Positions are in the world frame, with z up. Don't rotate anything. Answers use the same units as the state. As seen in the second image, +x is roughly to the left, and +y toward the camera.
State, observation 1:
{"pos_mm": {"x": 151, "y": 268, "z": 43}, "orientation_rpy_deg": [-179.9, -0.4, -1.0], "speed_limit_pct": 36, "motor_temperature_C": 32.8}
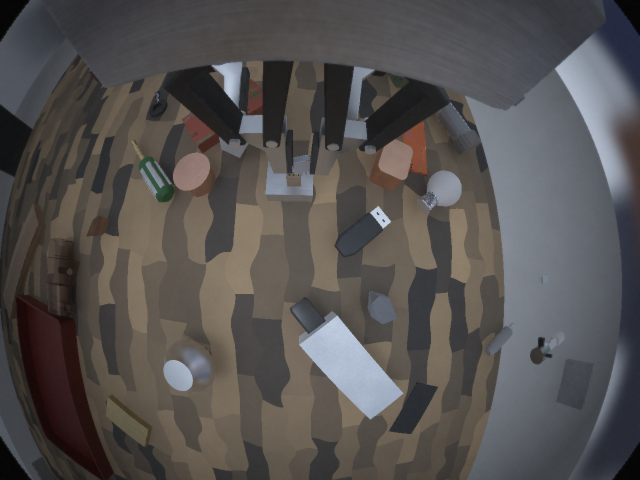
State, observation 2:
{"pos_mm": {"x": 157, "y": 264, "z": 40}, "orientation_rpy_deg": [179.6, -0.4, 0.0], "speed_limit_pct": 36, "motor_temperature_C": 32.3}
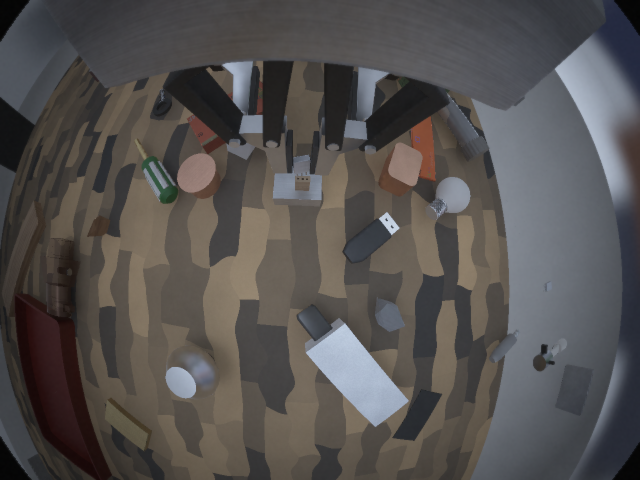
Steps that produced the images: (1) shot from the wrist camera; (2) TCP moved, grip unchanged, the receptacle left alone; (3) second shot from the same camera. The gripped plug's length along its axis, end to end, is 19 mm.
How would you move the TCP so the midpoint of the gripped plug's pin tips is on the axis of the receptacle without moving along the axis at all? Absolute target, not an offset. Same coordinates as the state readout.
{"x": 156, "y": 266, "z": 40}
